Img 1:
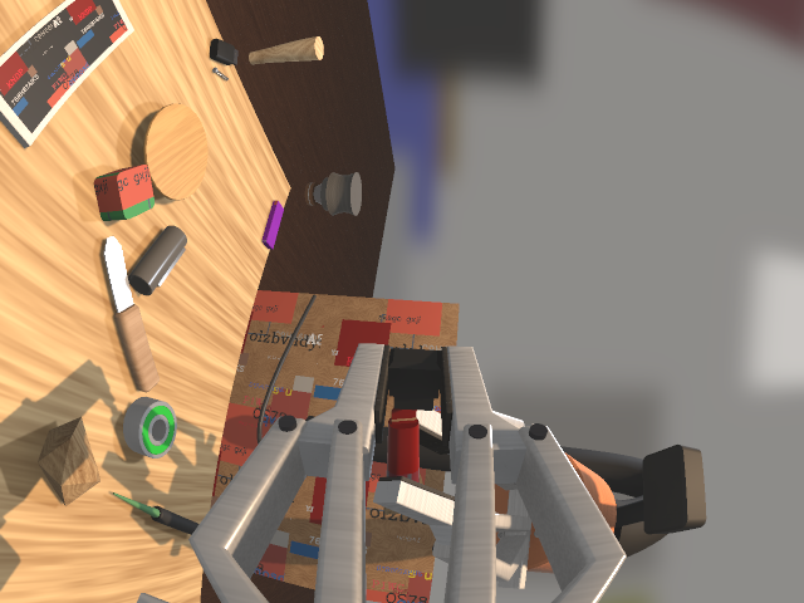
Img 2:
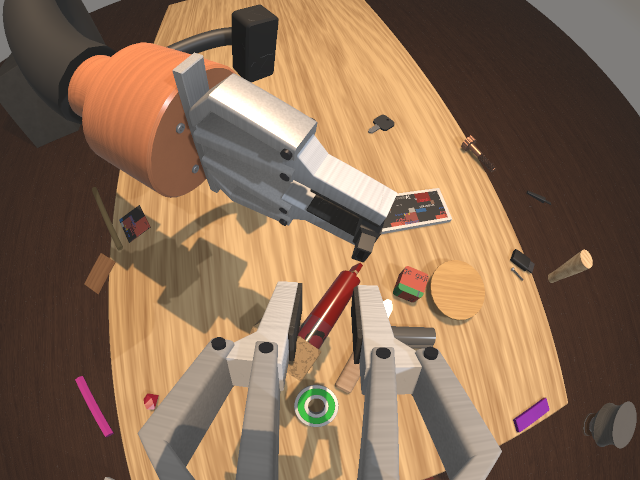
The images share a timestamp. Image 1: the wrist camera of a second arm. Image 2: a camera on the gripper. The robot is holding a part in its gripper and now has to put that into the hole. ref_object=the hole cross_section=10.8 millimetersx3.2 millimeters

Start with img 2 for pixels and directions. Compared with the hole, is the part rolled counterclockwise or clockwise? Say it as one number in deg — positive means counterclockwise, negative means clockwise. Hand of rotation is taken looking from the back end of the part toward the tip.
-12
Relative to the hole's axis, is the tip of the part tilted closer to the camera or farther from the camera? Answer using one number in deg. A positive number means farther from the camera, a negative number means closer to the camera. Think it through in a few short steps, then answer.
If it were straight, the part would be seen about 70° from end-on
It's seen about 68° from end-on
Its back end leans 70 - 68 = 2° closer to the camera, so its tip points farther from the camera
=> 2
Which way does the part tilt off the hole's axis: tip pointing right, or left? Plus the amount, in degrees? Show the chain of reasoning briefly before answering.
Tip at [357, 265]
50 mm back along its center line: [291, 362]
If it were straight, that would be at [322, 377]
The difference has a component of 33.9 px left
At about 2.52 px/mm, that's 33.9 / 2.52 = 13.5 mm
Its back end leans asin(13.5 / 50) = 16° that way, so its tip points right
=> right, 16°
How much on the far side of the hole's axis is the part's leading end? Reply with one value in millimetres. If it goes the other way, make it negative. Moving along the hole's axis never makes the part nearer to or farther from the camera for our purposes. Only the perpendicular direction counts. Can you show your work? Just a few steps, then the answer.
Img 2: tip at [357, 265], hole at [360, 256]
Img 1: tip at [403, 408], hole at [413, 404]
Let g be the gap along the axis, d the offset away from img 2's camera, and s the offset to the right in img 2
s ≈ -0.1 mm
In img 2 it looks 4.4 mm out along the axis: 0.93 g + 0.37 d = 4.4
In img 1 it looks -3.7 mm across the axis (right is positive): -0.99 d + 0.15 s = -3.7
Solving: g = 3.3 mm, d = 3.7 mm
=> 3.7
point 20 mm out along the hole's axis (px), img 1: [412, 435]
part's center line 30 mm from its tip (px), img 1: [403, 466]
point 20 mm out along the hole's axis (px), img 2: [347, 299]
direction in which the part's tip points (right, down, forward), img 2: [0.55, -0.74, 0.37]
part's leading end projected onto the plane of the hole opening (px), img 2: [359, 259]
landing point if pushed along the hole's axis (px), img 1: [403, 402]
